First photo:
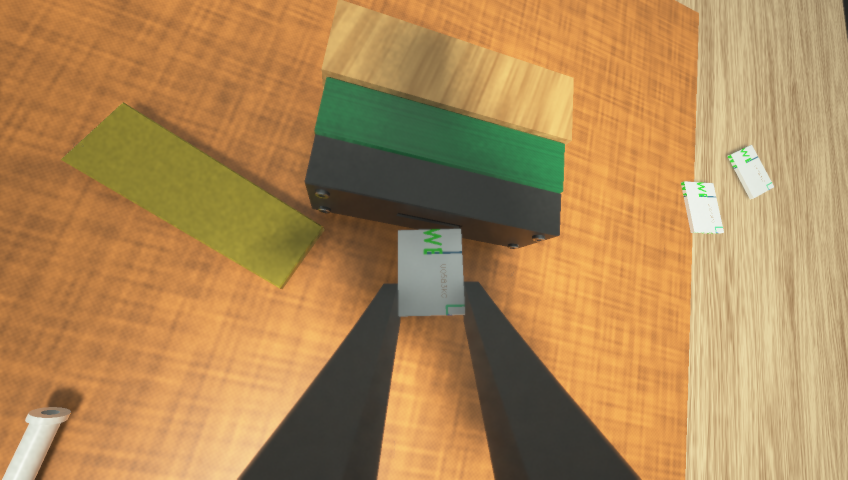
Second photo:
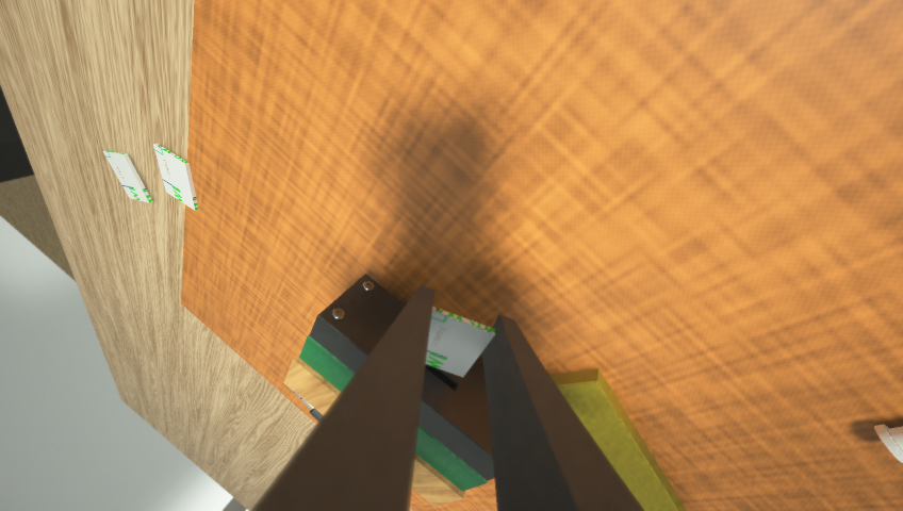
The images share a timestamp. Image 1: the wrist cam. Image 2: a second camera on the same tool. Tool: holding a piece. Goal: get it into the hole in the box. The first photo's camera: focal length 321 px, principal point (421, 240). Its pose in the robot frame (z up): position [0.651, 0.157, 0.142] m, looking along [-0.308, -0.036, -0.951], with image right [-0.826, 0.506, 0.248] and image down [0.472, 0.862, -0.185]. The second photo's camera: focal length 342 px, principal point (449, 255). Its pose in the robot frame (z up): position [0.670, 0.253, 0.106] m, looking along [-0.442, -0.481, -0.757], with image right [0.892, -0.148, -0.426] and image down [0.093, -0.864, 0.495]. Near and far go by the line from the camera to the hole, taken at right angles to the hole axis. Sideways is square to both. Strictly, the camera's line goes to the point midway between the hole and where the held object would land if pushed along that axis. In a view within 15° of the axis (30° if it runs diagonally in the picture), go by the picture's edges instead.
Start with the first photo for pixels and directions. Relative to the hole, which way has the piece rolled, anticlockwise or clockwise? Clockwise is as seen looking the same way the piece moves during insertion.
Anticlockwise
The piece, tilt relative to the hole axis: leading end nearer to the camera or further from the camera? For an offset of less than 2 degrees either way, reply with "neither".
neither
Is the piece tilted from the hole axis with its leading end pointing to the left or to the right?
Left
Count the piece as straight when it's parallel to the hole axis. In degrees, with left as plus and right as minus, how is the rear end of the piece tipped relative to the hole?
-9°
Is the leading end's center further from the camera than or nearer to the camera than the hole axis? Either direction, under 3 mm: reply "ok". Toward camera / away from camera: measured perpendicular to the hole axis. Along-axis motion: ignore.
ok
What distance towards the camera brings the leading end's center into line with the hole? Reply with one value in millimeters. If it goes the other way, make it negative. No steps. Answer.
-1
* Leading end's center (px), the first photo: (429, 229)
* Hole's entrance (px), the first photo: (429, 220)
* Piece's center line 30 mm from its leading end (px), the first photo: (431, 310)
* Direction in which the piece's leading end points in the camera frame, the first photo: [-0.02, -0.98, 0.20]
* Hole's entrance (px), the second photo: (432, 367)
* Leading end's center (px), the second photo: (435, 365)
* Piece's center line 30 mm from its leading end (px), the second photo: (460, 322)
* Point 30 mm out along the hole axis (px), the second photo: (468, 333)
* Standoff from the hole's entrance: 4 mm
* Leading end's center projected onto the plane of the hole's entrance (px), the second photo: (431, 369)
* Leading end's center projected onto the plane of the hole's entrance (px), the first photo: (430, 220)
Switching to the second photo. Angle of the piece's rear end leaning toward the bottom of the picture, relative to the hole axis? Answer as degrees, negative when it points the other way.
-8
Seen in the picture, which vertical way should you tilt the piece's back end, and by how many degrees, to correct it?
Down, 8°
